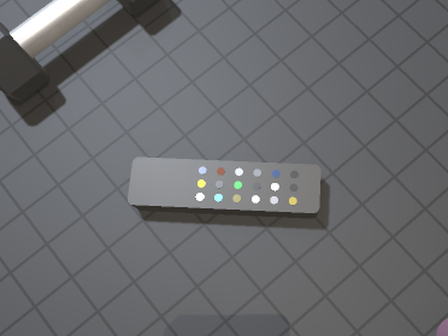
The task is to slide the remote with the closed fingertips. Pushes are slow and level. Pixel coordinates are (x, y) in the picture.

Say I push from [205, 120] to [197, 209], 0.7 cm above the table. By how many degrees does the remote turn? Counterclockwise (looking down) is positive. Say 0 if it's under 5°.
32
